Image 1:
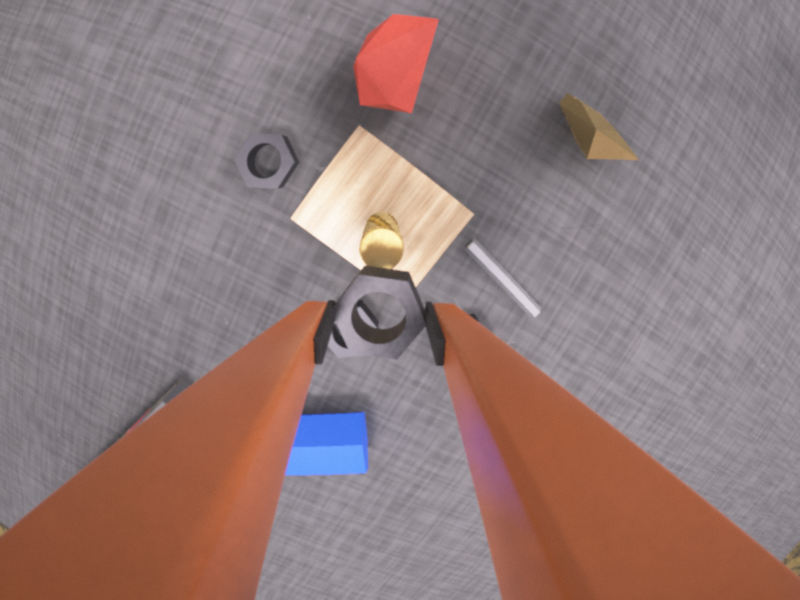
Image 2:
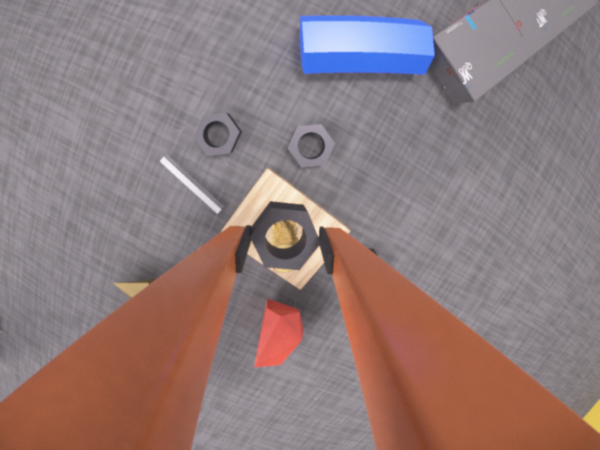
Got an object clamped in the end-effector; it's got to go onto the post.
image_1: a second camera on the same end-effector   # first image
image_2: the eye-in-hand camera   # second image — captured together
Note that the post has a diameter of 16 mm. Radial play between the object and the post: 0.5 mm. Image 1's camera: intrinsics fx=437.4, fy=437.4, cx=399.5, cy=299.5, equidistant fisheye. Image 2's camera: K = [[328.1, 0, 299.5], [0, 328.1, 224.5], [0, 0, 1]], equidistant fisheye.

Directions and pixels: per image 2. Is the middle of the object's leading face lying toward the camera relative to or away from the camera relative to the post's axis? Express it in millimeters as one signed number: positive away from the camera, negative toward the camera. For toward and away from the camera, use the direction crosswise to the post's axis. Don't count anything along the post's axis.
-17

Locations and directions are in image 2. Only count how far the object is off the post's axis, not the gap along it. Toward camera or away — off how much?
17 mm toward the camera.

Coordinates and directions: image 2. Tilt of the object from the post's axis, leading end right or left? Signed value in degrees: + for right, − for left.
-5

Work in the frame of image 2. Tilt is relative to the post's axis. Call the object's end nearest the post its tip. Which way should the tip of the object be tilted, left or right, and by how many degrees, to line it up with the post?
Right, 5 degrees
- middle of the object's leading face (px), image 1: (382,305)
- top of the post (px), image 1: (381,250)
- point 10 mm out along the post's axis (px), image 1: (381,255)
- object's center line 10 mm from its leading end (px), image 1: (379,314)
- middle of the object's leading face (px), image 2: (283,230)
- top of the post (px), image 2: (284,258)
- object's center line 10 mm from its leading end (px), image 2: (285,237)
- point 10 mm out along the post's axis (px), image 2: (284,267)
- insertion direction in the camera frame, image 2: [-0.04, -0.28, 0.96]
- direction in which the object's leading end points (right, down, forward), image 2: [-0.12, -0.28, 0.95]
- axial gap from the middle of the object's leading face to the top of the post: 8 mm
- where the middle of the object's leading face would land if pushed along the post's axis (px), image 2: (283,225)
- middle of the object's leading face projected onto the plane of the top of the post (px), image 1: (382,298)

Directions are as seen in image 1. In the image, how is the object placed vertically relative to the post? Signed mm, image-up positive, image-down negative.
-17 mm
